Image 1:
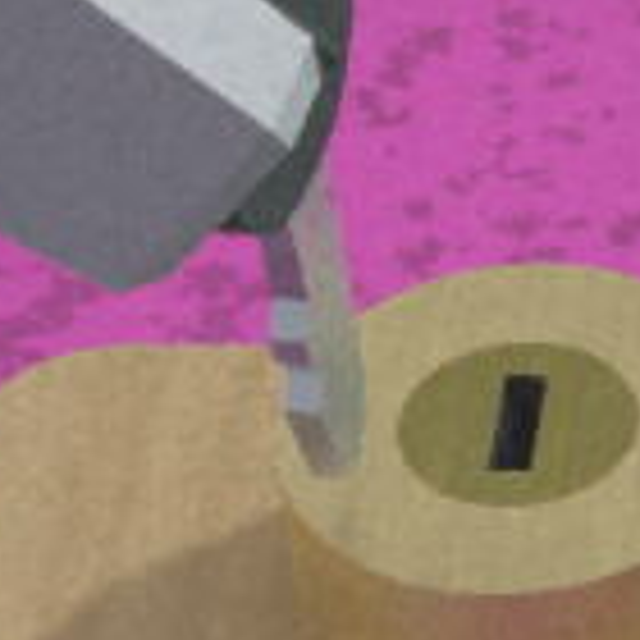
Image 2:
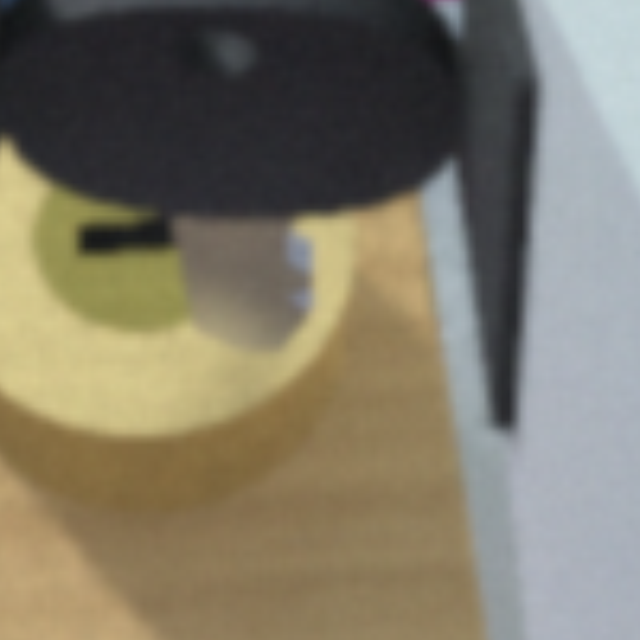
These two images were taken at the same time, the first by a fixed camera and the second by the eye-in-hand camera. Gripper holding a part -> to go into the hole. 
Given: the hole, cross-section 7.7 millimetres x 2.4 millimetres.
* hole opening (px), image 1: (518, 423)
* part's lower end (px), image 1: (337, 466)
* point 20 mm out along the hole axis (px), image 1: (486, 144)
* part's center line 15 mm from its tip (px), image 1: (296, 243)
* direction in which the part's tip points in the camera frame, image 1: [0.11, 0.82, 0.57]
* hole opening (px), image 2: (139, 236)
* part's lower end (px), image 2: (260, 336)
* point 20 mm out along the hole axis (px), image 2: (129, 65)
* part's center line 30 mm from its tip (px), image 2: (226, 99)
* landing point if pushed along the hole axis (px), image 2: (260, 356)
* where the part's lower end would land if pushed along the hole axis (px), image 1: (342, 504)
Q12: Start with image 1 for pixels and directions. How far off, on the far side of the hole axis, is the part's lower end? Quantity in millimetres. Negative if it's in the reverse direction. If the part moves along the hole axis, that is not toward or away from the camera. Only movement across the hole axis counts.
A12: -4.6
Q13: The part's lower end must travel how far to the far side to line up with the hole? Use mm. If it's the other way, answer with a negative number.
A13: +4.6
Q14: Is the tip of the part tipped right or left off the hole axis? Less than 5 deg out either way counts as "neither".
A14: neither
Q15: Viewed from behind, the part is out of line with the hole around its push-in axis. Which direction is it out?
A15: Clockwise
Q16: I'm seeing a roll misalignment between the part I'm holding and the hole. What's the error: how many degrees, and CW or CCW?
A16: 7° CW
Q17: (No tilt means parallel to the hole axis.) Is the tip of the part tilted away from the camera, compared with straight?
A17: No
